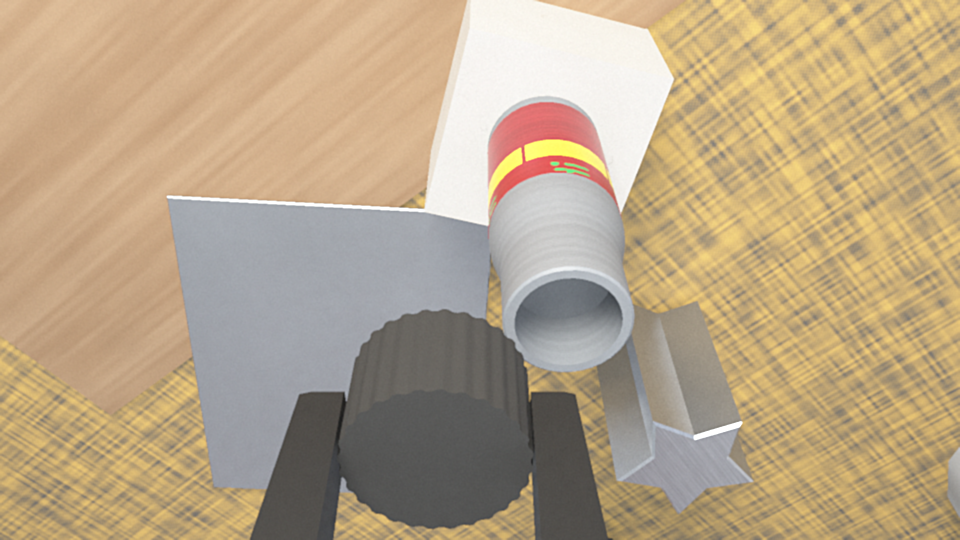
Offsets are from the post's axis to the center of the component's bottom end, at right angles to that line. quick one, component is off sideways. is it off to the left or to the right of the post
to the left
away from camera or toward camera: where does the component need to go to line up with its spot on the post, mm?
toward camera, 2.8 mm
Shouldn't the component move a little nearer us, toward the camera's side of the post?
Yes
